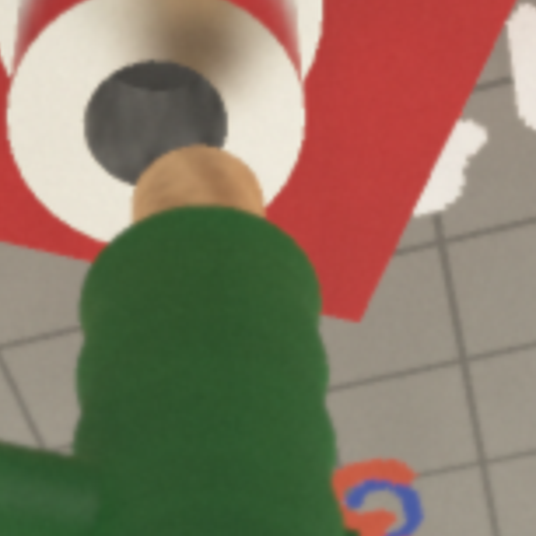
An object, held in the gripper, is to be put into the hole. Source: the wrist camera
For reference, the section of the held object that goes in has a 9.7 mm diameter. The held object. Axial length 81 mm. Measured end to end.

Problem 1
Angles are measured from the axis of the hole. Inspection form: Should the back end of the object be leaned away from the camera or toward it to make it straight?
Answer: The back end should be leaned 5° away from the camera.

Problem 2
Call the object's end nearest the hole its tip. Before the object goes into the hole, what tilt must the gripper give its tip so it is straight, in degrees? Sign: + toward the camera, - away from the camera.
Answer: +5°

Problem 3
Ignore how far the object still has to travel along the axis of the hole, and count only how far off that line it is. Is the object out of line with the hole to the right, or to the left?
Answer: right

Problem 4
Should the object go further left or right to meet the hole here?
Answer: left

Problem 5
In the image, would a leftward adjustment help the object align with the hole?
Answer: Yes
